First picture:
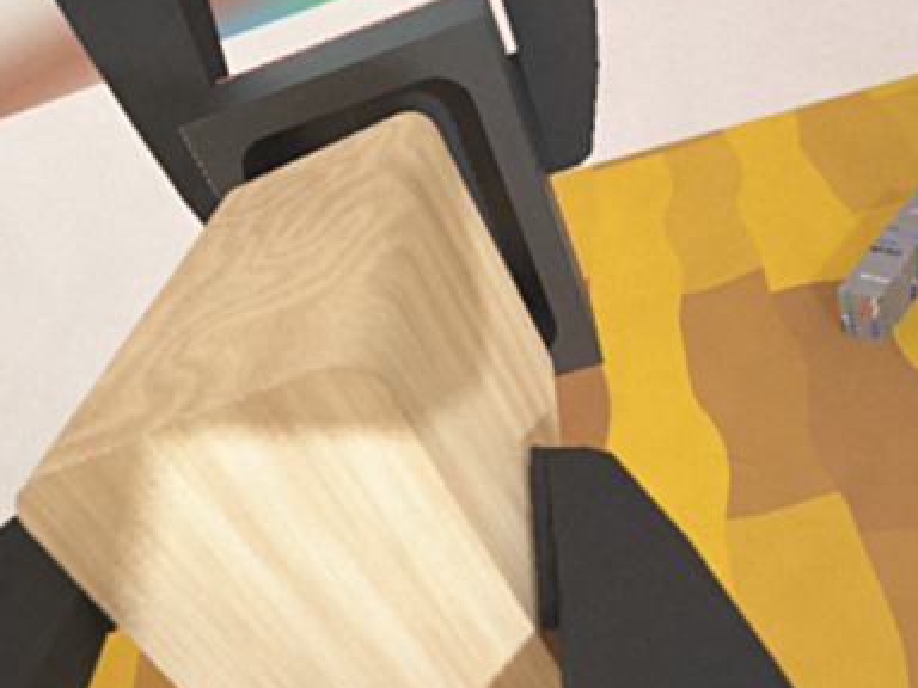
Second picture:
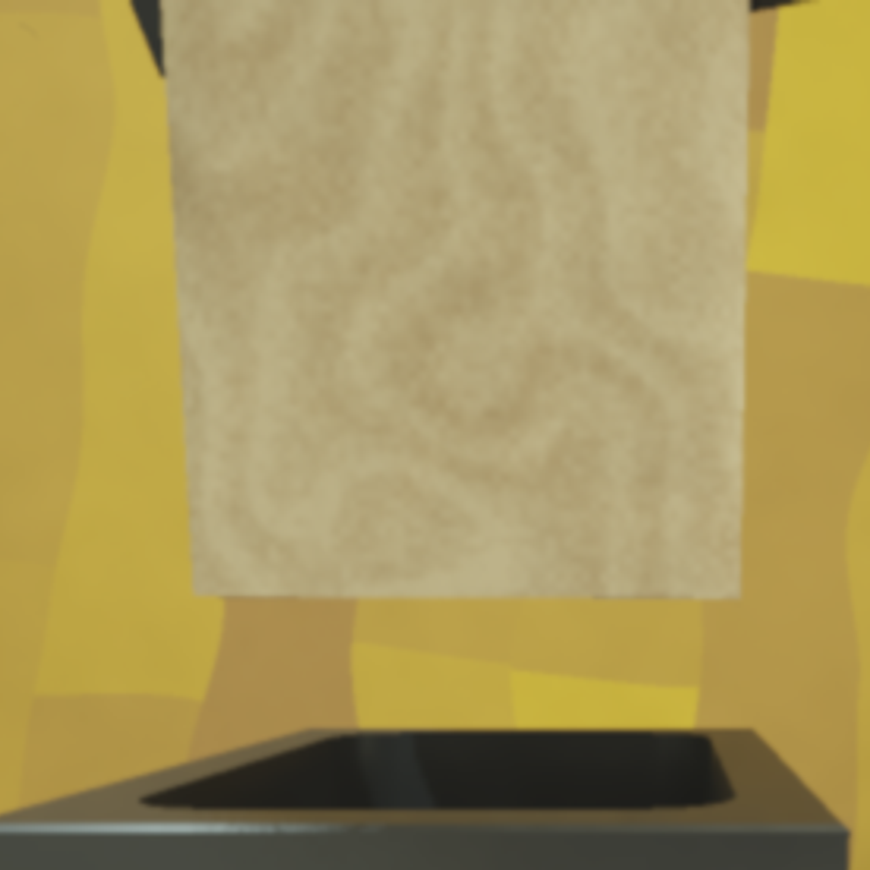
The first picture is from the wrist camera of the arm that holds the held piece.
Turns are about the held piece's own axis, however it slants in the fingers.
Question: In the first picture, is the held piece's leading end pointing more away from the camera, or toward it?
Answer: Away
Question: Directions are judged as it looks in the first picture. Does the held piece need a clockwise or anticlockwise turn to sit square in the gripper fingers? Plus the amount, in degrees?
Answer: Clockwise, 24°
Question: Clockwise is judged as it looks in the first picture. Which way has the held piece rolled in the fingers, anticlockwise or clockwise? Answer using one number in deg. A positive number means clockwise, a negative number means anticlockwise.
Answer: -24
